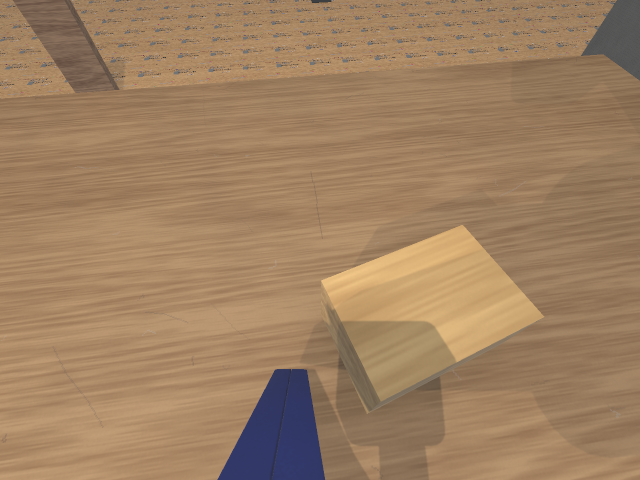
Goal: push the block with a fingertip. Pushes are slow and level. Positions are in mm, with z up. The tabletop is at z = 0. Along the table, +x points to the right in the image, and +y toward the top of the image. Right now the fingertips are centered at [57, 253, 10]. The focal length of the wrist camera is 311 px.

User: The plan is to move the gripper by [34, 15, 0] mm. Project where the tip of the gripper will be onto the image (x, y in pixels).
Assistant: [387, 333]

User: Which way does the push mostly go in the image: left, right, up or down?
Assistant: right

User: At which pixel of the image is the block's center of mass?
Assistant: [416, 315]

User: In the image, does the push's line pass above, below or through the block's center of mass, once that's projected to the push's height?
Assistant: Through it

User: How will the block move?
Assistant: It slides along with almost no turn.
